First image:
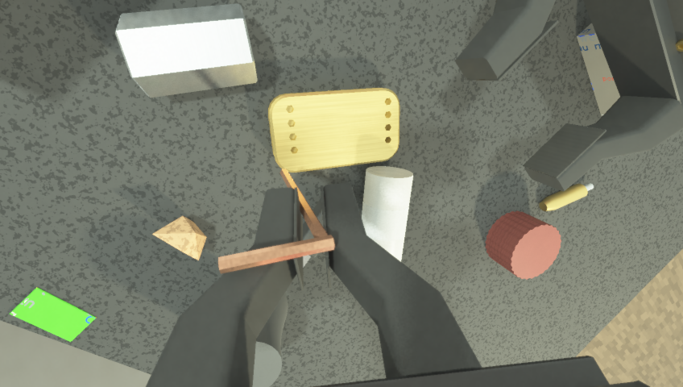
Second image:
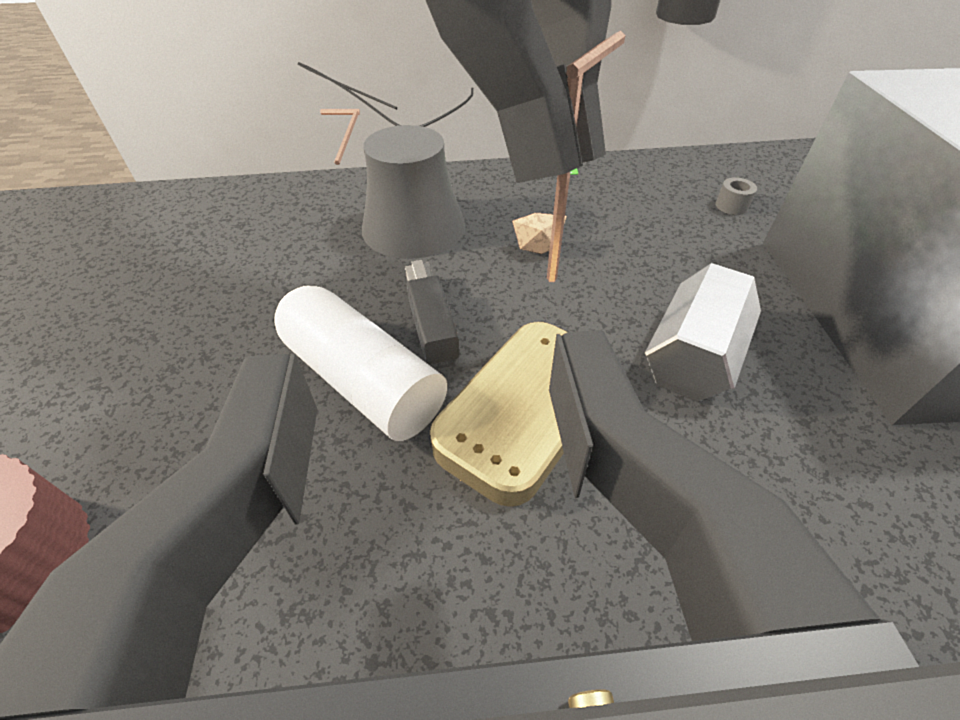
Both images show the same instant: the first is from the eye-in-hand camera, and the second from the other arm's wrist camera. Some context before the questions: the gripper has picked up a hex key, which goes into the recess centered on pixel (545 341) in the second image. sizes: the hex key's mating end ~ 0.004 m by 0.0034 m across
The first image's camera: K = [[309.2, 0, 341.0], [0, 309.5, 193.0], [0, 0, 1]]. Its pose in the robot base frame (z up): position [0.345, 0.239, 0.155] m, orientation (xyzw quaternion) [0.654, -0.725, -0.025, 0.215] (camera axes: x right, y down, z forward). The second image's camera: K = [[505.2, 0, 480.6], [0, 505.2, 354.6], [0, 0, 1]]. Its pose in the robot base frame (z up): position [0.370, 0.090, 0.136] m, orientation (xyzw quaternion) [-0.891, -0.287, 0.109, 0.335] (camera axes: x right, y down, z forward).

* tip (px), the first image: (283, 172)
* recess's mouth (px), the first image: (294, 150)
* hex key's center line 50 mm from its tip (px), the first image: (305, 209)
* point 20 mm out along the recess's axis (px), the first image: (299, 157)
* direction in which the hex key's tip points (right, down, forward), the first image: [-0.31, -0.31, 0.90]
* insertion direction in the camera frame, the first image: [-0.28, -0.32, 0.91]
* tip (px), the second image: (551, 278)
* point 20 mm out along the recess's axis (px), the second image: (550, 305)
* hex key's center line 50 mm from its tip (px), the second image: (565, 157)
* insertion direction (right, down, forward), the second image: [0.00, 0.66, 0.75]
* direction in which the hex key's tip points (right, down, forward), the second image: [0.02, 0.64, 0.77]
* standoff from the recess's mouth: 24.4 mm
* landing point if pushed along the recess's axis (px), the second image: (545, 323)
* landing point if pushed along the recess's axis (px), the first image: (279, 160)
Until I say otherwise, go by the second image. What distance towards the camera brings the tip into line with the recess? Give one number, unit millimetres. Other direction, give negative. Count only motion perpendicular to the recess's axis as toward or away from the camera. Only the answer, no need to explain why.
10.3
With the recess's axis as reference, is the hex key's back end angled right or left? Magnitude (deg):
left, 0.8°
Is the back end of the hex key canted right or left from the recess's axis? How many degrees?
left, 0.8°
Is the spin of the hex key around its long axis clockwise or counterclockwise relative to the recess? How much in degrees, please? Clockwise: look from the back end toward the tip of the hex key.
Unclear from this view: somewhere between 12.0° clockwise and 21.0° counterclockwise. I'd look again from closer, or from another side.
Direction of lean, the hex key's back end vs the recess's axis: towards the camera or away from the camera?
towards
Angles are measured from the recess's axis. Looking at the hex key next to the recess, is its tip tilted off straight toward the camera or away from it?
Its tip is tilted off away from the camera.
